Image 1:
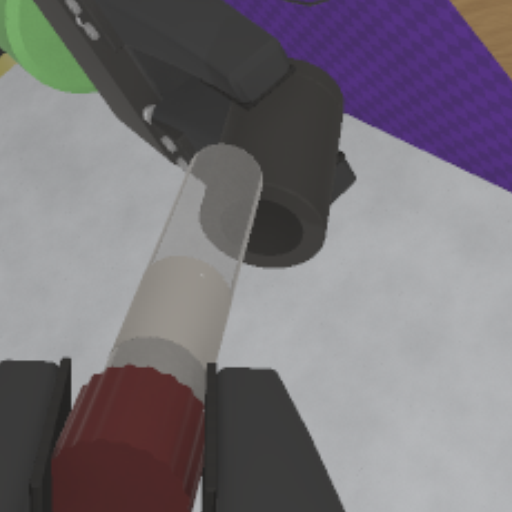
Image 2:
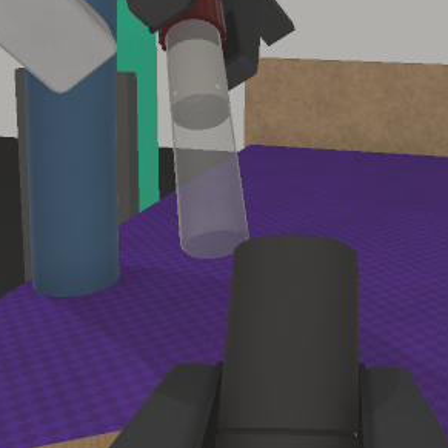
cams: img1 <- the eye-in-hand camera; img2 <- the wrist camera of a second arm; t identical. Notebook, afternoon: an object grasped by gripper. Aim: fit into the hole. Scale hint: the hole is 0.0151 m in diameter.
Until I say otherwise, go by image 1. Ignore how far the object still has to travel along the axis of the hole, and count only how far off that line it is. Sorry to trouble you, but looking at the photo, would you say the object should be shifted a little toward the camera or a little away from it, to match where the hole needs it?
away
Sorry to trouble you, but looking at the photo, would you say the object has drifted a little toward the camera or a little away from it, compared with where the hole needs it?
toward
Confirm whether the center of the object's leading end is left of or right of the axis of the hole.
left
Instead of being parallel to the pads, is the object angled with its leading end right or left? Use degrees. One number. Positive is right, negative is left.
11
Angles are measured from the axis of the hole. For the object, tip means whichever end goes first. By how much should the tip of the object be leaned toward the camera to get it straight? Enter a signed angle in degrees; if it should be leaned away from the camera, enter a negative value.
15°
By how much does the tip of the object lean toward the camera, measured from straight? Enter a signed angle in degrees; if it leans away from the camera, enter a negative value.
-15°
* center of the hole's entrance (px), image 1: (261, 227)
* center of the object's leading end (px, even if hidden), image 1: (226, 174)
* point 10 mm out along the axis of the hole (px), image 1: (251, 273)
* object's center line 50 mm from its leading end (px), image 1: (151, 394)
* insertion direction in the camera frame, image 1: [0.19, -0.59, 0.79]
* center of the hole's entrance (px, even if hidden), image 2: (296, 253)
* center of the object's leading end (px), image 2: (215, 245)
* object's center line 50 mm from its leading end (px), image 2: (194, 51)
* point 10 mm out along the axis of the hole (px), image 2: (298, 202)
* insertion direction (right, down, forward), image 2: [-0.02, 0.88, -0.48]
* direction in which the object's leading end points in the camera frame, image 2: [0.21, 0.79, -0.58]
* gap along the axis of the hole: 1.6 mm
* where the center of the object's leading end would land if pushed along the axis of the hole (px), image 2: (214, 253)
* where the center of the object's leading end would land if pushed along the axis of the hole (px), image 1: (228, 167)
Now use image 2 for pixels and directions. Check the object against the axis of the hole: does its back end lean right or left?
left
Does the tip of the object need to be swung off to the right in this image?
No.
